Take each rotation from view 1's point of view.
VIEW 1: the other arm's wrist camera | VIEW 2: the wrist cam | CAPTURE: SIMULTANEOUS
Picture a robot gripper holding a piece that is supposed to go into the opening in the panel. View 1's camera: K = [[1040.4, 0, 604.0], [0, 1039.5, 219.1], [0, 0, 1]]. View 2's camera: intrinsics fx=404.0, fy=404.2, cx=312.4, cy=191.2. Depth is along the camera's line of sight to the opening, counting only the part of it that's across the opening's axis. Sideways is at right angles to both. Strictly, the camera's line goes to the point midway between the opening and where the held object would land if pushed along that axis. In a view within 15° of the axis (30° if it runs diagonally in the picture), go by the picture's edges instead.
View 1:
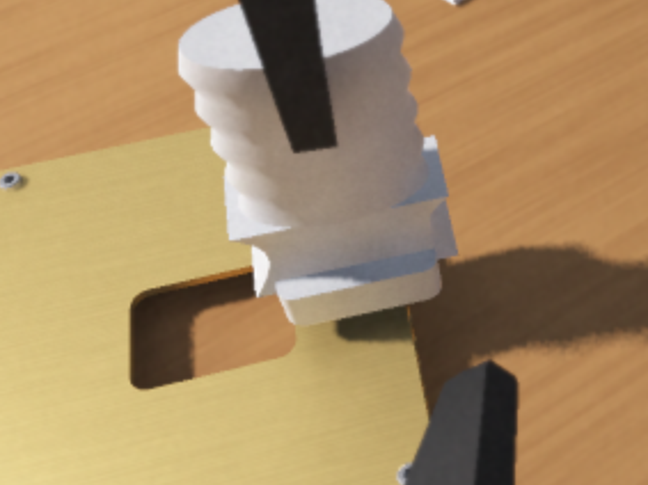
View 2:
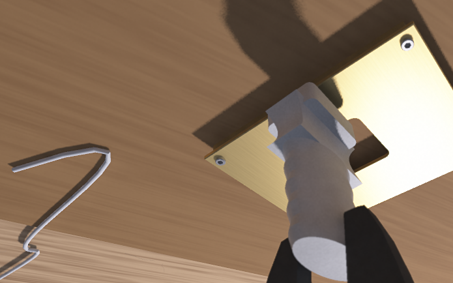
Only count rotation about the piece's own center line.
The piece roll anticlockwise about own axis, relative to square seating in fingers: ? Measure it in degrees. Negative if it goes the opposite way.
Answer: 0
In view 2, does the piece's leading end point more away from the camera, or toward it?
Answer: Away
